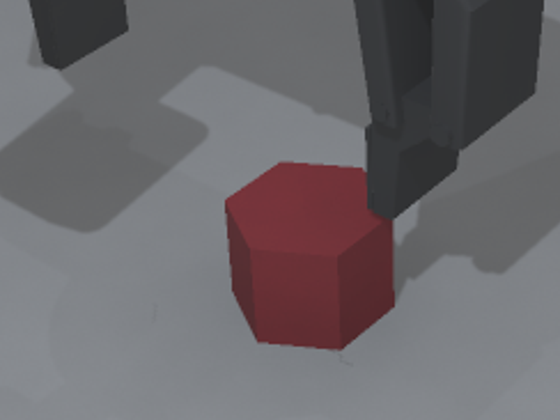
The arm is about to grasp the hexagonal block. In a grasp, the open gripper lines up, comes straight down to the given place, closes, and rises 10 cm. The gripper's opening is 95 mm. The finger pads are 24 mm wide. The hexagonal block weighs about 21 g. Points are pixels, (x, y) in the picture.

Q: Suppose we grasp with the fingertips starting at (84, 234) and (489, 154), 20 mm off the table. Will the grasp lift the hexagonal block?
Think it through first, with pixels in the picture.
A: Way in: clear.
The fingers overlap it by 6 mm from their tips.
Width at the pads: 32 mm
Once gripped, the pads press on it head-on.
Weight: about 21 g
Center of mass: (310, 254), 10 mm horizontally from the middle of where it's gripped
The pads can hold that.
Answer: Yes.
